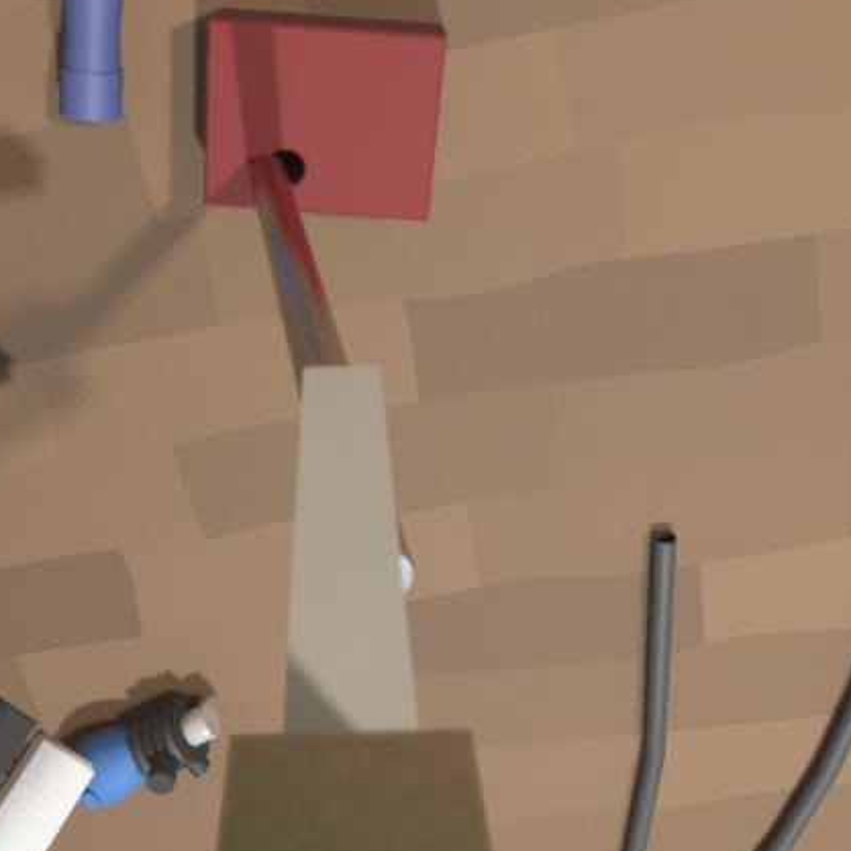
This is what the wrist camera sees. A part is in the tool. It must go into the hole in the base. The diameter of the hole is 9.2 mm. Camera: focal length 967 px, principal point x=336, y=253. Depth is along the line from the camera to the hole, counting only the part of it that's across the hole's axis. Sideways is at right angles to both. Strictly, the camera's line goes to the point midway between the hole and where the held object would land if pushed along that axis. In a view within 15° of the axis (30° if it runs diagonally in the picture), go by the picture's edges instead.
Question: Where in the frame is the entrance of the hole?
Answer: x=285, y=168
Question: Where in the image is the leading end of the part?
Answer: x=267, y=172
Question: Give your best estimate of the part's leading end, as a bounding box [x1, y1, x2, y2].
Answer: [248, 155, 285, 189]
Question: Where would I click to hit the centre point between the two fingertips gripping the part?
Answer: x=343, y=449
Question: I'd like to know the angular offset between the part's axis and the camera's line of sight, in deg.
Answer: 22
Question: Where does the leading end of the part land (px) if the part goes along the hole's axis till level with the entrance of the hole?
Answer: x=268, y=168
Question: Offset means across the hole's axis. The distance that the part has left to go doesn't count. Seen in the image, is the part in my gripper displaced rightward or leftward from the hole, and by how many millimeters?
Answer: Leftward, 3.7 mm
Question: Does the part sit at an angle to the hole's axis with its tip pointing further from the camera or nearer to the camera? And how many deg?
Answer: 1 deg nearer
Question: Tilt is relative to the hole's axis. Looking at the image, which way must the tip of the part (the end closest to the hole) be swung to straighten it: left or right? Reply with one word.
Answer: right
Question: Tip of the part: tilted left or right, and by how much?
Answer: Left by 13°
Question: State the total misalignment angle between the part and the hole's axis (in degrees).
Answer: 13
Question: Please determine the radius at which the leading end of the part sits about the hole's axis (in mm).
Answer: 4.0
